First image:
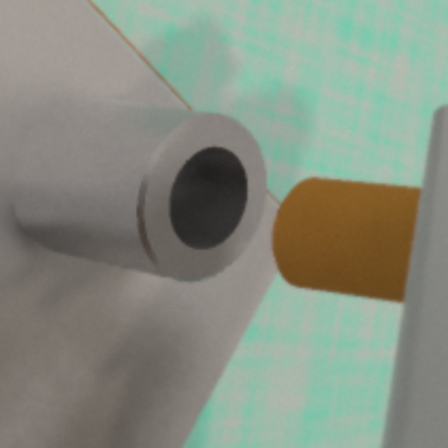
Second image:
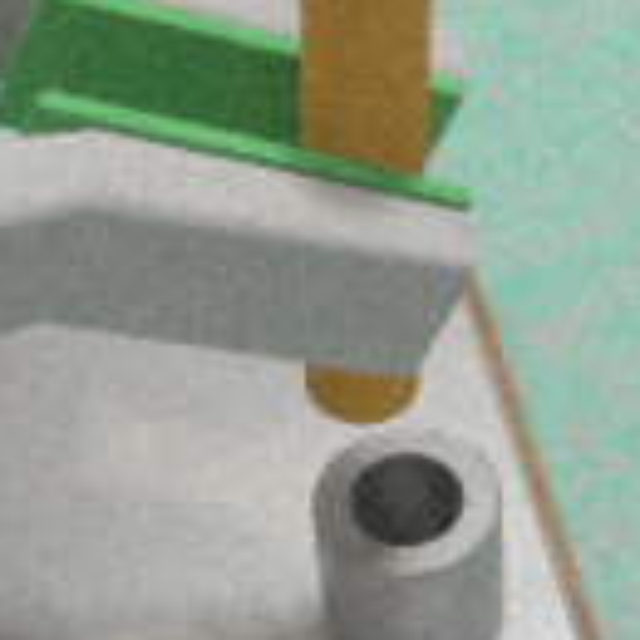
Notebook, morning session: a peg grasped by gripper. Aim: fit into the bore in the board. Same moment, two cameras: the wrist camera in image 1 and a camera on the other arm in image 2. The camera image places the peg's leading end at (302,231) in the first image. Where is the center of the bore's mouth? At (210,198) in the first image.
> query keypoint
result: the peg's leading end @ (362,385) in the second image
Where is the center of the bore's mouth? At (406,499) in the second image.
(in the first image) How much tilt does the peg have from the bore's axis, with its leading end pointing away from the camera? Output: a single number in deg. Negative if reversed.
-2
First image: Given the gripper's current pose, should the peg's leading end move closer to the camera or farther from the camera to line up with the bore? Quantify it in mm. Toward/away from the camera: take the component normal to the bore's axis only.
3.0 mm farther
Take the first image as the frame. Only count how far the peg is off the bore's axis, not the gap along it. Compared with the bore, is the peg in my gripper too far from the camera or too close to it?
It's too close to the camera.
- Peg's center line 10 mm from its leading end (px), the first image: (406,244)
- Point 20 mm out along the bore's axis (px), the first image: (392,230)
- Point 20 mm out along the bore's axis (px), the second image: (396,346)
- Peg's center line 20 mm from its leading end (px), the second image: (363,216)
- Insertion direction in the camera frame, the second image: [-0.04, 0.63, 0.77]
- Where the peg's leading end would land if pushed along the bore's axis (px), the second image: (370,486)
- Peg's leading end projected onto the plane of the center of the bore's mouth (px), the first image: (182,208)
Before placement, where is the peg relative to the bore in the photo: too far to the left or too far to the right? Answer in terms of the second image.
It's too far to the left.
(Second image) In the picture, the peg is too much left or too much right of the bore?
Too much left
